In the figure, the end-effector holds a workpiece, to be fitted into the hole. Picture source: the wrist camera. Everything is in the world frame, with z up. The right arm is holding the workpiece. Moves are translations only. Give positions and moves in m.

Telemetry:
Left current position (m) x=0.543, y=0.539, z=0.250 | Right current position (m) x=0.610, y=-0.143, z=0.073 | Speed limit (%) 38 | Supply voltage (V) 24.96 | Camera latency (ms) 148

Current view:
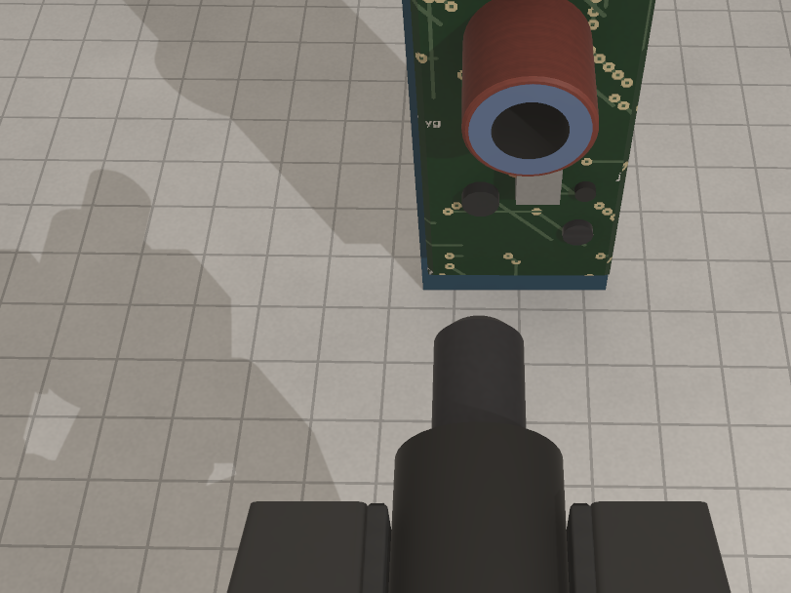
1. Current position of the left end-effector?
x=0.543, y=0.539, z=0.250
